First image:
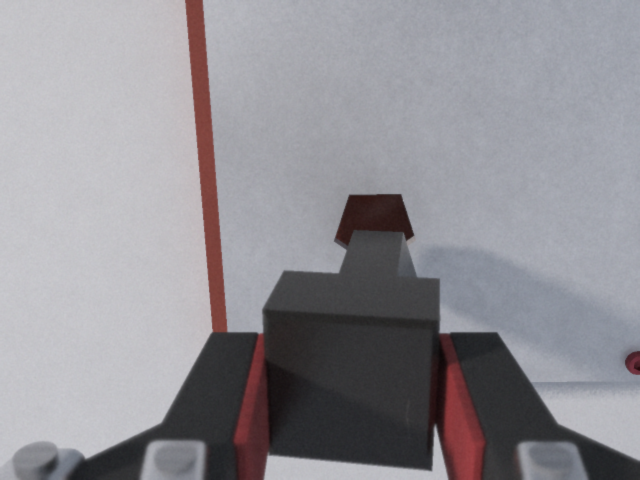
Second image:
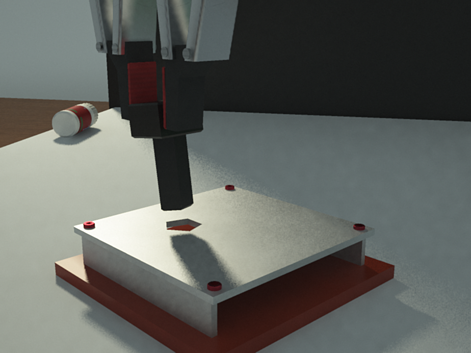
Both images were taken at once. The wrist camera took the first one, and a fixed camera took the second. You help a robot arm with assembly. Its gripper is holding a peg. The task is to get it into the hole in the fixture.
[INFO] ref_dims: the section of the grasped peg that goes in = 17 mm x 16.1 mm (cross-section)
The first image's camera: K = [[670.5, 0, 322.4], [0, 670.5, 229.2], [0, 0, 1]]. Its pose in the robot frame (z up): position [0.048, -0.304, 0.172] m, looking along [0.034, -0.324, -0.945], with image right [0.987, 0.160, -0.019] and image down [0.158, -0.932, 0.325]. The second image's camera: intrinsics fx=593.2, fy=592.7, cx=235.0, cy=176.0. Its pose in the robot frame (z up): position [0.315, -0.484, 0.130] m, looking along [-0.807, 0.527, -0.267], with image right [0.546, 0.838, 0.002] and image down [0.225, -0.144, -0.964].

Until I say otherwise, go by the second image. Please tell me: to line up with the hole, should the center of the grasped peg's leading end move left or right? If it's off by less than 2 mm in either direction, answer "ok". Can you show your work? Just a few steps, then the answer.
Tip at (176,207), hole at (182,224)
Gap along the axis ≈ 10.1 mm
Pushed straight in, it lands at (176,226)
Its miss has a component of 6.1 px left
Scale that way ≈ 2.0 px/mm
Offset = 6.1 / 2.0 = 3.0 mm
Answer: Right
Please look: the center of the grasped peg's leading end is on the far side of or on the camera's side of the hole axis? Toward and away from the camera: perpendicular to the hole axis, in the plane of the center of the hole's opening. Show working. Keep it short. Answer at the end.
The second image: tip at (176,207), hole at (182,224)
The first image: tip at (378,260), hole at (374,228)
Let g be the gap along the axis, d the offset away from the second image's camera, and s the offset to the right in the second image
s ≈ -3.0 mm
In the second image it looks 8.6 mm out along the axis: 0.94 g + 0.34 d = 8.6
In the first image it looks 7.1 mm out along the axis: 0.33 g - 0.69 d - 0.64 s = 7.1
Solving: g = 10.1 mm, d = -2.7 mm
Answer: Camera's side
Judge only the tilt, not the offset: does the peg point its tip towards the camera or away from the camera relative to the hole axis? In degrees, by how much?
Towards, 6°
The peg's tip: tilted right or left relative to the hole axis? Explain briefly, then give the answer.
Tip at (176,207)
30 mm back along its center line: (169,147)
If it were straight, that would be at (174,148)
The difference has a component of 5.5 px left
At about 2.08 px/mm, that's 5.5 / 2.08 = 2.6 mm
Its rear end leans asin(2.6 / 30) = 5° that way, so its tip points right
Answer: Right
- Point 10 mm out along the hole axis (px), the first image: (377,243)
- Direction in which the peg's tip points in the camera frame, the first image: [0.16, -0.33, 0.93]
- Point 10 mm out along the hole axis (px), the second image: (182,206)
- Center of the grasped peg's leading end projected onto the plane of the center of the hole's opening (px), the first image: (375,244)
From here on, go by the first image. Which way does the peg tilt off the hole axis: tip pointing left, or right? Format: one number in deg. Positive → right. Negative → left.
8
